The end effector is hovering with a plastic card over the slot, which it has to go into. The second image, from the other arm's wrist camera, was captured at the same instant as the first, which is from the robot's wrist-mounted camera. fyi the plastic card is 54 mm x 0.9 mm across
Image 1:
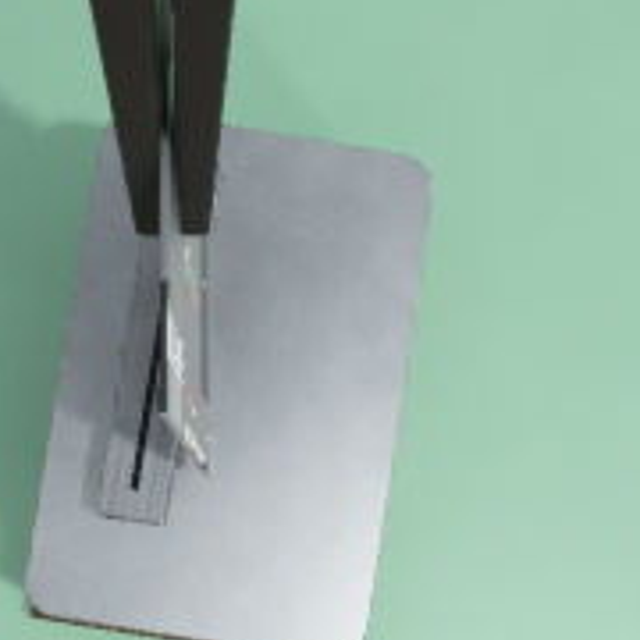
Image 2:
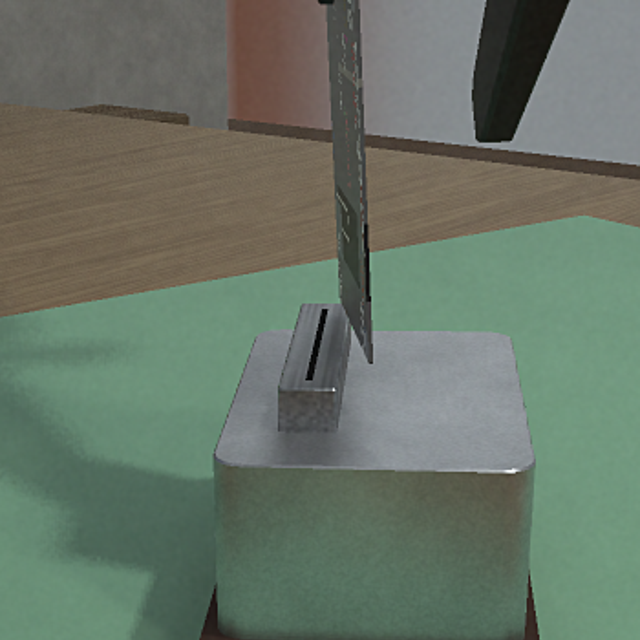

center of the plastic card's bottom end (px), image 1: (209, 320)
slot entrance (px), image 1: (159, 332)
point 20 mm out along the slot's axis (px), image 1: (154, 311)
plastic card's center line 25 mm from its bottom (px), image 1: (199, 288)
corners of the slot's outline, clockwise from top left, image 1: (180, 185), (188, 187), (139, 485), (130, 484)
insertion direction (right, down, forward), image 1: [0.00, -0.01, 1.00]
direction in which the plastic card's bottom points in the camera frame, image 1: [0.05, 0.01, 1.00]
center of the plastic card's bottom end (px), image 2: (355, 329)
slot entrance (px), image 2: (317, 342)
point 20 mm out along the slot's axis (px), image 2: (317, 250)
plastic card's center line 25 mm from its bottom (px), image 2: (350, 214)
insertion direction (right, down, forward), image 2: [0.02, 0.92, 0.40]
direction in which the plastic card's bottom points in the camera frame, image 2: [0.07, 0.92, 0.38]
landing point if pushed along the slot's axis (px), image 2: (355, 338)
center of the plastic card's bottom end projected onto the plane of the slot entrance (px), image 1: (209, 322)

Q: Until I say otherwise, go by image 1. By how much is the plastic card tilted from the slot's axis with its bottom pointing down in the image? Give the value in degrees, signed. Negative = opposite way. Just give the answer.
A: 1

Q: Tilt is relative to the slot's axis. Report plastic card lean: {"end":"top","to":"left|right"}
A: {"end":"top","to":"left"}

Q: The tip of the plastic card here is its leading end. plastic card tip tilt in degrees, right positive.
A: 3

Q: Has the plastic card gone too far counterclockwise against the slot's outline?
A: Yes

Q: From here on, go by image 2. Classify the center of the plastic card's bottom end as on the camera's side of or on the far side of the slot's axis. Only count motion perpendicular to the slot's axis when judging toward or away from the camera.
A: far side

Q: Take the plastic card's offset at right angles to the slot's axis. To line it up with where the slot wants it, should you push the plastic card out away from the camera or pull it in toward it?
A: Pull in
